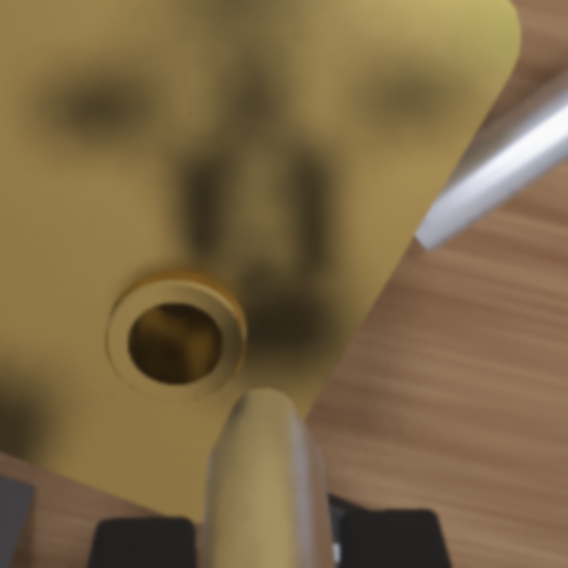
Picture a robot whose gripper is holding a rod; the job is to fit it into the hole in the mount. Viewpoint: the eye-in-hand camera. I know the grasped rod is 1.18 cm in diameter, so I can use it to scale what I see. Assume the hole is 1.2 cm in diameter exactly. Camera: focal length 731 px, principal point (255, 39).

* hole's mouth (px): (175, 344)
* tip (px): (263, 416)
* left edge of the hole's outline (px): (127, 342)
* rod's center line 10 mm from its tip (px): (266, 492)
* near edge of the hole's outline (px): (177, 302)
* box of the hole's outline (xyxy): [127, 302, 223, 385]
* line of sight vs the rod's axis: 42°
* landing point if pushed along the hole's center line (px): (261, 352)
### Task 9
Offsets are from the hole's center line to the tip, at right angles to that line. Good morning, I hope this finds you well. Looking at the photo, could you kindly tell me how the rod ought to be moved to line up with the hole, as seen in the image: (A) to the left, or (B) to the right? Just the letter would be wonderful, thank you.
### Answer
A
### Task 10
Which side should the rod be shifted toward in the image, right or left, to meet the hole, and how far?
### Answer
Left, 11 mm
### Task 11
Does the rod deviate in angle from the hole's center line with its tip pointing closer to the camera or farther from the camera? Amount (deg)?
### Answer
0°
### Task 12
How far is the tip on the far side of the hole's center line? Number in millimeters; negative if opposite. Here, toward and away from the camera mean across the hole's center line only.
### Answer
1
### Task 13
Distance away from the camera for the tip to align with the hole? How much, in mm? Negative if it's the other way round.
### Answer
-1
